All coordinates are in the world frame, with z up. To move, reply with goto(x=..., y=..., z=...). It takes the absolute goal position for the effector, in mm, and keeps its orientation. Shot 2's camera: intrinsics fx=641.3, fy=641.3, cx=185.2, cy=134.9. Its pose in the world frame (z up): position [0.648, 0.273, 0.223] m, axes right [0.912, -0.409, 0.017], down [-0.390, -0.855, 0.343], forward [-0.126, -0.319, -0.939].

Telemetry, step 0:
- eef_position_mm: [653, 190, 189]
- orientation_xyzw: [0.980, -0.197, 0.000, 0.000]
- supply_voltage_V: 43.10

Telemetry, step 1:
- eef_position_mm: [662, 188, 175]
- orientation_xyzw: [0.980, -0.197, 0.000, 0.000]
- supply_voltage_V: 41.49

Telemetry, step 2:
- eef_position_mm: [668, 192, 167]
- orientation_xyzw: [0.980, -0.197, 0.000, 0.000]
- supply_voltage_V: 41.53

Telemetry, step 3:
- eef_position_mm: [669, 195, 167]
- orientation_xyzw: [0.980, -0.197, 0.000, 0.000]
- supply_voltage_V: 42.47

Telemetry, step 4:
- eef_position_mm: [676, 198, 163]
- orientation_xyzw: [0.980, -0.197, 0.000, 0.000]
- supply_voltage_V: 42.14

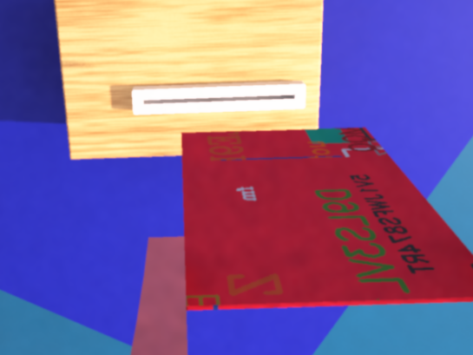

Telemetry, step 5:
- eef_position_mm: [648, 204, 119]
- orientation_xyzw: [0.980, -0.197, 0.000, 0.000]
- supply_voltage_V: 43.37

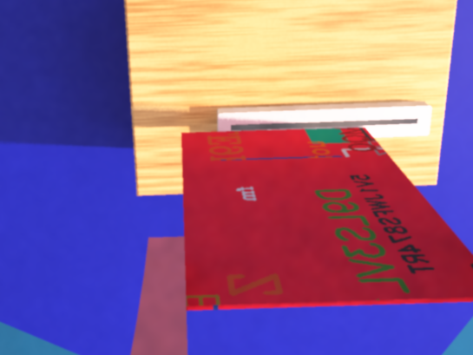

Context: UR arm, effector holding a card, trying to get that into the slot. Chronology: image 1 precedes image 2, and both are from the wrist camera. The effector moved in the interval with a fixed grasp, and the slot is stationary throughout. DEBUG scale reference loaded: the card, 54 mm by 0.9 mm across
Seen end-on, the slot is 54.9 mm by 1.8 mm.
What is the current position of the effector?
[648, 204, 119]

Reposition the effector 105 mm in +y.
goto(x=648, y=309, z=119)
